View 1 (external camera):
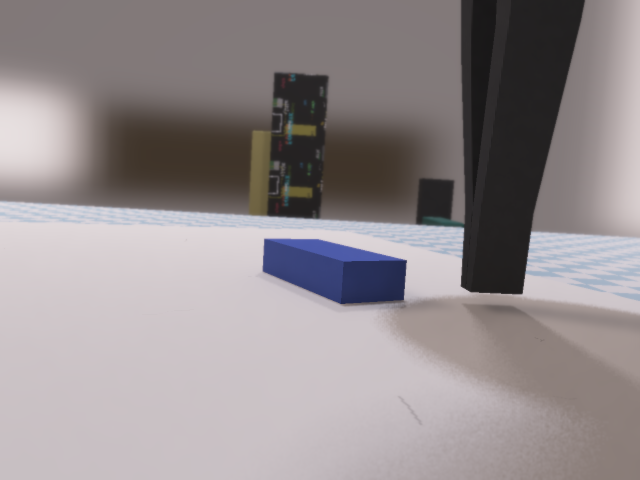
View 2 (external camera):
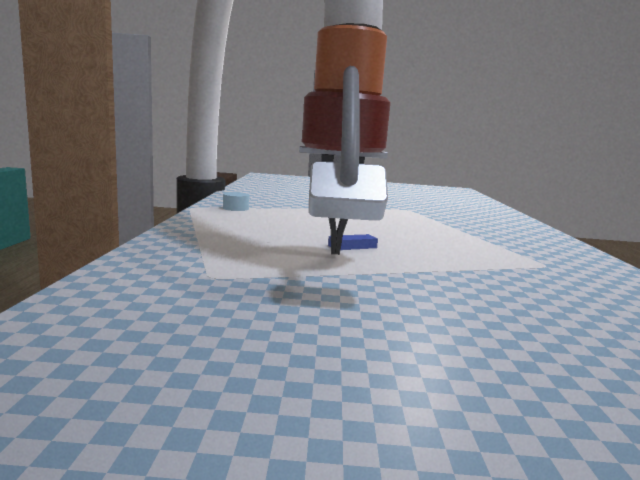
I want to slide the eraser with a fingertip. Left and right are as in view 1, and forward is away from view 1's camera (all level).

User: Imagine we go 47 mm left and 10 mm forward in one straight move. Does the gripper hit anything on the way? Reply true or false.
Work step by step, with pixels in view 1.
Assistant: Path of the gripper's tip: (490, 290) to (328, 275)
Height above the table: 4 mm to 4 mm
After 18 mm, a finger hits the eraser at (406, 260).
Answer: true
